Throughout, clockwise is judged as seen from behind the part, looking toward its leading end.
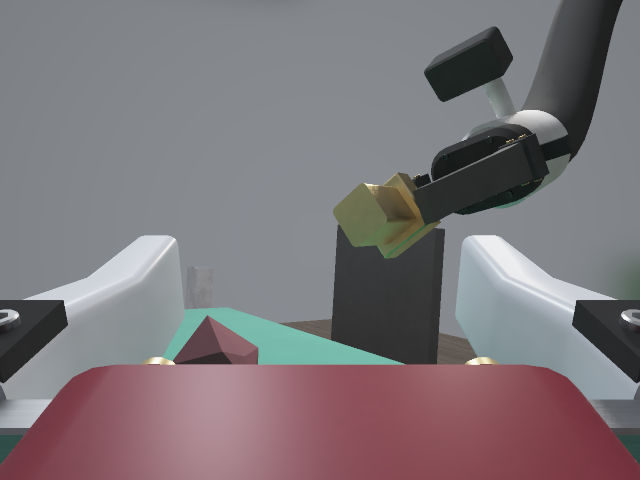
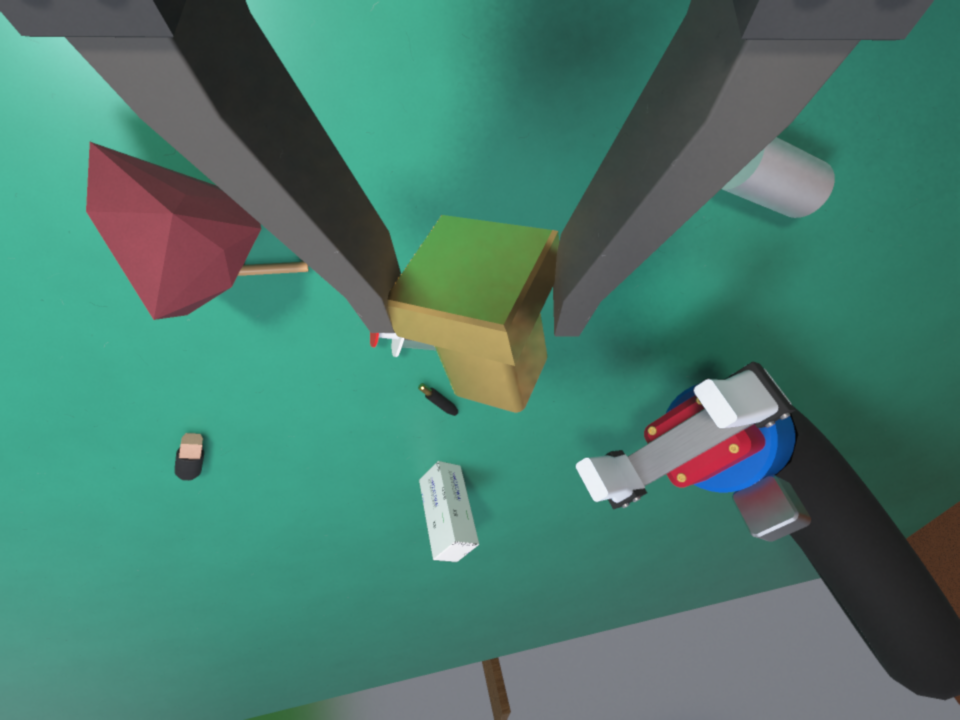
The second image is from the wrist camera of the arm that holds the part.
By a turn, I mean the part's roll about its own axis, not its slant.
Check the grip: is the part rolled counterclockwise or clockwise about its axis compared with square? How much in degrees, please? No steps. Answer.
23° clockwise
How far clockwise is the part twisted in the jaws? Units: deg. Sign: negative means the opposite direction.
23
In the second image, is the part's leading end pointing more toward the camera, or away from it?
Away
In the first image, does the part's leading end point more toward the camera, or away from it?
Toward
